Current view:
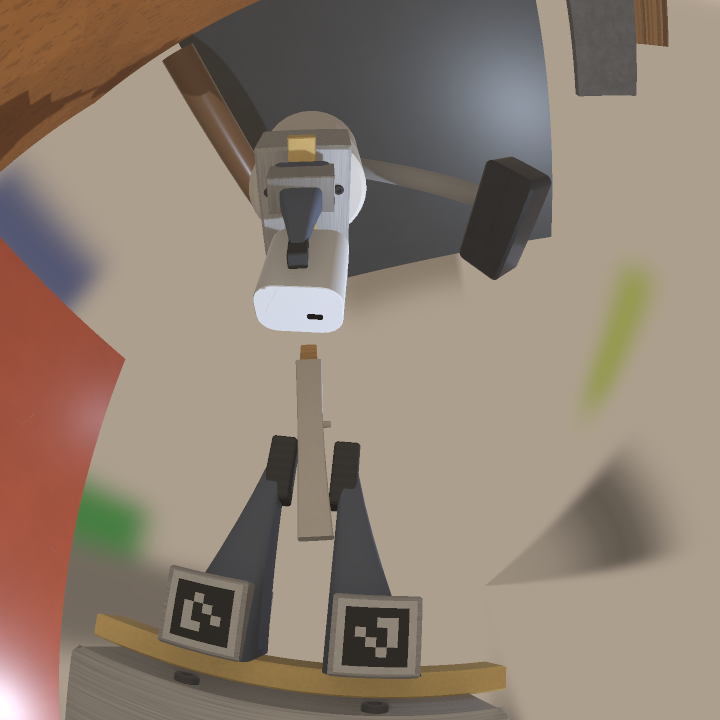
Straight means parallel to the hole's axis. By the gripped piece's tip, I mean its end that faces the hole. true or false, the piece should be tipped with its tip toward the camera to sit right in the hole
true
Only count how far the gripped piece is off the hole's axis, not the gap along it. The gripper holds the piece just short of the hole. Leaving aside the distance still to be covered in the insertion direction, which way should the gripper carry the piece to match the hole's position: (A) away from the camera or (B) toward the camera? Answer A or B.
A
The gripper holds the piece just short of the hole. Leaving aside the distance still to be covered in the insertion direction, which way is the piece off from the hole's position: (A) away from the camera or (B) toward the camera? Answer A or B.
B
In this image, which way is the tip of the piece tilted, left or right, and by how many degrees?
Left, 6 degrees
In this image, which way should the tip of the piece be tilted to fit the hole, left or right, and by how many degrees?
Right, 6 degrees
